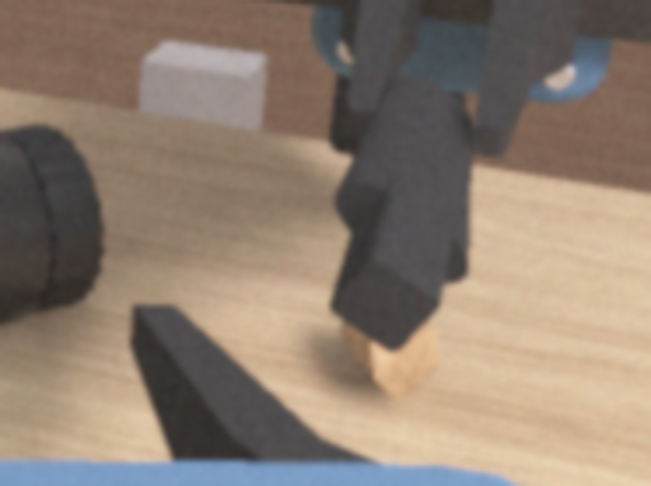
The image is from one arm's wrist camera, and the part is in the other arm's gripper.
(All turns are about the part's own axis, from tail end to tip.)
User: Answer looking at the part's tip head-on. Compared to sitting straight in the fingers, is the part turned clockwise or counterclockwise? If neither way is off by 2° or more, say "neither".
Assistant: Clockwise
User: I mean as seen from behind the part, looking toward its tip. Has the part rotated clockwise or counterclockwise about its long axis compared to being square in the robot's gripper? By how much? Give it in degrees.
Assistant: 30° counterclockwise
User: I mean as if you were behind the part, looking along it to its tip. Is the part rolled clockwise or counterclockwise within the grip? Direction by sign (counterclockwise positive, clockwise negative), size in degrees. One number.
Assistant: 30
